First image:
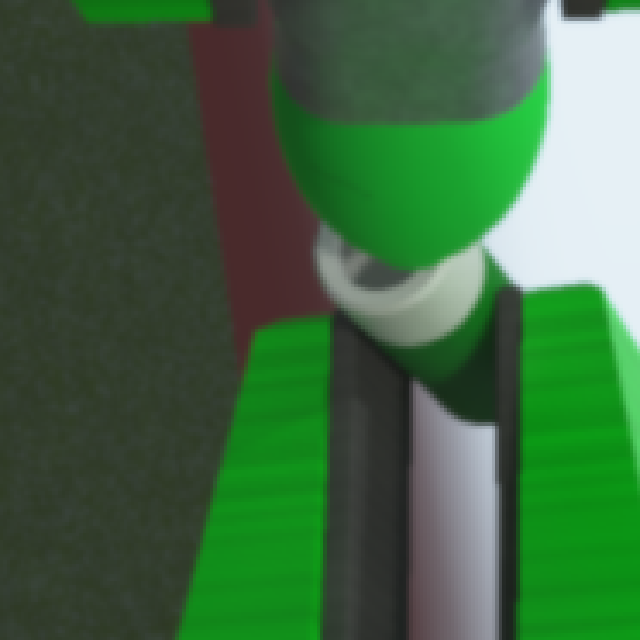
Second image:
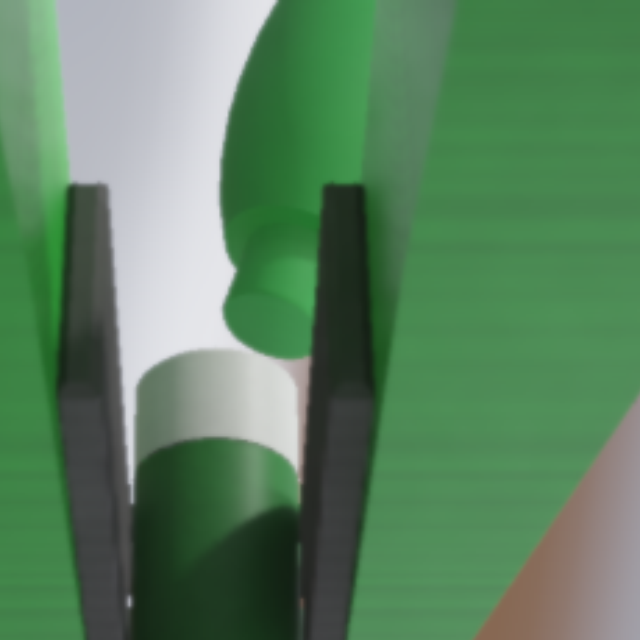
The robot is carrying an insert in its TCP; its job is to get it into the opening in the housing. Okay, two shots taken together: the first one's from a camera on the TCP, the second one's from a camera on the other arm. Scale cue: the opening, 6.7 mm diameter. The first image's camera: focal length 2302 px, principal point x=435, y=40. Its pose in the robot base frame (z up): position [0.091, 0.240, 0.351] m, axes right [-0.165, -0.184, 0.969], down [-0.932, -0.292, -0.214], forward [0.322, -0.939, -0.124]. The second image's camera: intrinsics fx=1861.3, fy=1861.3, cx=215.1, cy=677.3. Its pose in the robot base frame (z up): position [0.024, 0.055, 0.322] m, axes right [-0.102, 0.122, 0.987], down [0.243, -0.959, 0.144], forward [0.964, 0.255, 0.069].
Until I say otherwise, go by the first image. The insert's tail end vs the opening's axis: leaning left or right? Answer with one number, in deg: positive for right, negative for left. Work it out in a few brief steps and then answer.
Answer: Leading end at x=413, y=223
20 mm back along its center line: x=410, y=75
If it were straight, that would be at x=296, y=85
The difference has a component of 109.4 px right
At about 17.65 px/mm, that's 109.4 / 17.65 = 6.2 mm
Its tail end leans asin(6.2 / 20) = 18° that way, so its leading end points left
Final answer: 18
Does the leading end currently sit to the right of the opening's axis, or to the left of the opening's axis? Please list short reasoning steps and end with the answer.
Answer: Leading end at x=413, y=223, opening at x=382, y=240
Gap along the axis ≈ 3.9 mm
Pushed straight in, it lands at x=432, y=246
Its miss has a component of 50.8 px right
Scale that way ≈ 15.13 px/mm
Offset = 50.8 / 15.13 = 3.4 mm
Final answer: right
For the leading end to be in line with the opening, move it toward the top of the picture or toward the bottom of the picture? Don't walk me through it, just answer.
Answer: up
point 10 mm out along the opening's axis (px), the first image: x=327, y=179
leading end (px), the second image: x=271, y=327
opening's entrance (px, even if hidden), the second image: x=215, y=390
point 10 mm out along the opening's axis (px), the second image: x=215, y=254
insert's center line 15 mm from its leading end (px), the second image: x=341, y=141
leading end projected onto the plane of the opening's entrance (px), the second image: x=272, y=381
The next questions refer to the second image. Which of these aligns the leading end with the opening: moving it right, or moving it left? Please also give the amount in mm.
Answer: 3.4 mm left
